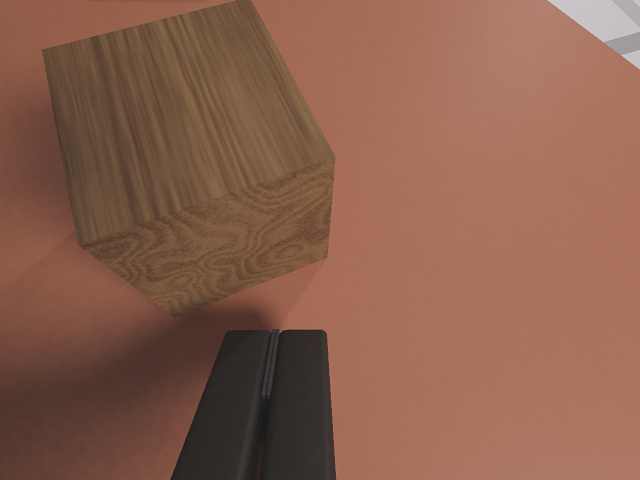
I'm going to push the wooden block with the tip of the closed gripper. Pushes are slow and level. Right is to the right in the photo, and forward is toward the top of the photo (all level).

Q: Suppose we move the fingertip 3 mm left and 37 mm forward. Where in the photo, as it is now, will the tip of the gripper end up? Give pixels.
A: [272, 234]

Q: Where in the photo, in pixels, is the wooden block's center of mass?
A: [208, 171]

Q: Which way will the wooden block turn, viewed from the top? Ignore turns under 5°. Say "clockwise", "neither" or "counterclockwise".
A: counterclockwise
